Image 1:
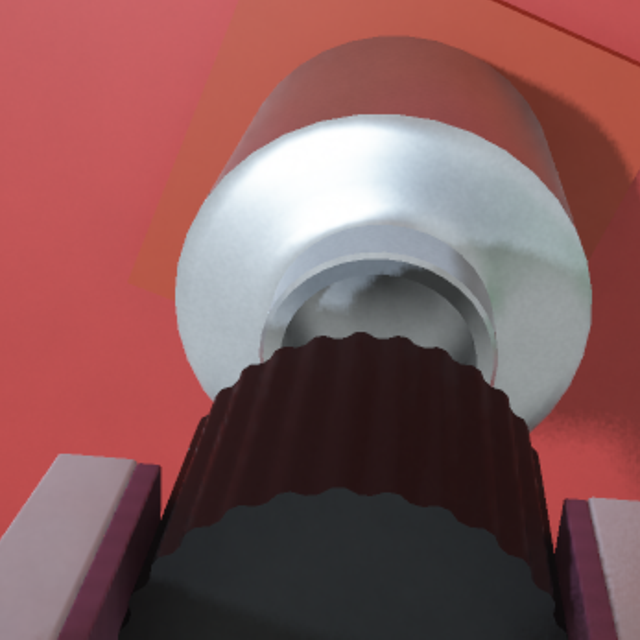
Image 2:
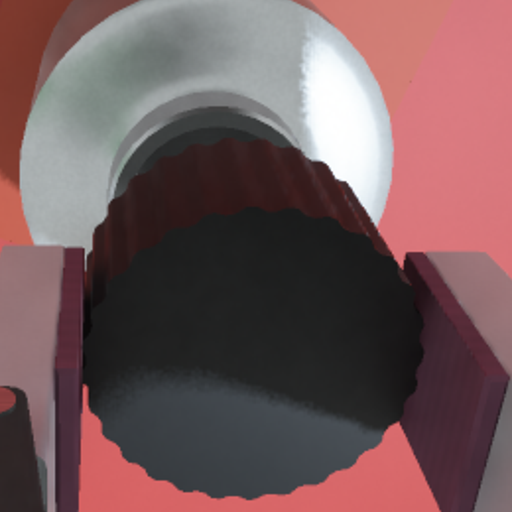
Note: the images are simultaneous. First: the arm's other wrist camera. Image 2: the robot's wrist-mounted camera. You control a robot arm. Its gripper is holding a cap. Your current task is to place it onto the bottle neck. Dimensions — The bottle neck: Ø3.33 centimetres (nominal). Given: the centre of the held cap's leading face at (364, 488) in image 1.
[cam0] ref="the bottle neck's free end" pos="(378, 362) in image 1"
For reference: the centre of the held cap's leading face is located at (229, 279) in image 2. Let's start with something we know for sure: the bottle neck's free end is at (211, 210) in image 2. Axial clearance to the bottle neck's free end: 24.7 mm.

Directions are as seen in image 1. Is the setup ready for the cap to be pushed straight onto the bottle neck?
Yes. It's lined up and straight, so push it straight on.
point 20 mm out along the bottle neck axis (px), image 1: (368, 461)
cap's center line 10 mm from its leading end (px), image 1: (356, 558)
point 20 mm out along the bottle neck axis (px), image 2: (225, 263)
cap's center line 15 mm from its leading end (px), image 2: (242, 331)
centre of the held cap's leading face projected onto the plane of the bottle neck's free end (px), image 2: (212, 211)
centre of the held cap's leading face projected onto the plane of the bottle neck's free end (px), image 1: (377, 361)
